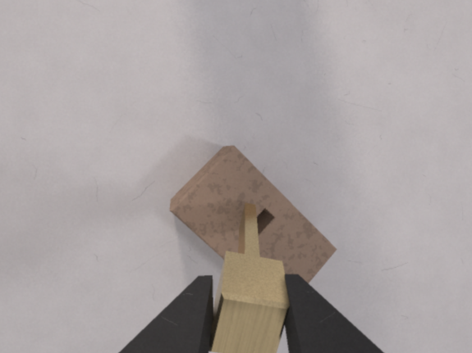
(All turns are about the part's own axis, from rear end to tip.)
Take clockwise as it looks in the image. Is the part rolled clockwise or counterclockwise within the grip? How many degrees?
clockwise, 12°
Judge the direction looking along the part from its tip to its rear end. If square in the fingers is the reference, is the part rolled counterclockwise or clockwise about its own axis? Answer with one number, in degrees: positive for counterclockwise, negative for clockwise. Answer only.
12
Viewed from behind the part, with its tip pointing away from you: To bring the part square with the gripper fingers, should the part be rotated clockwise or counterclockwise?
counterclockwise
